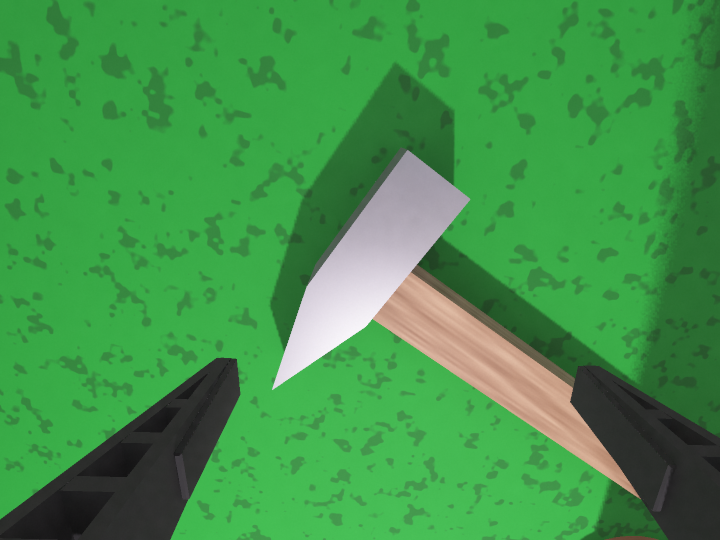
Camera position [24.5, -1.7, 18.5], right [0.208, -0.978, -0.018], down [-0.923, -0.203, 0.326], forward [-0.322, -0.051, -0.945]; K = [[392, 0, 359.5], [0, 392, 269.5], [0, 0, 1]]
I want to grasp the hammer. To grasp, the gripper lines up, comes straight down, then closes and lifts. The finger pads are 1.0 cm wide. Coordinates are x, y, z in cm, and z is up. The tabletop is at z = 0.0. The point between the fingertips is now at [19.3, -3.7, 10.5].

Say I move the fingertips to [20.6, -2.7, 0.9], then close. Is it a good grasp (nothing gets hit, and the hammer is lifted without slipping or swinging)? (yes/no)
no
